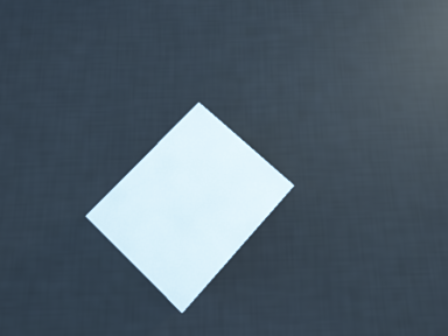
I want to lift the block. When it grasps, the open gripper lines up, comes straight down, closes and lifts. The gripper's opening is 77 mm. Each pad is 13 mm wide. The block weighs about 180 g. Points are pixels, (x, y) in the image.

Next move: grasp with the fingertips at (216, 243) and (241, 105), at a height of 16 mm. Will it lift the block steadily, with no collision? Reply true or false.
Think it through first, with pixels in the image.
Way in: a finger hits the block at (221, 252).
Answer: false
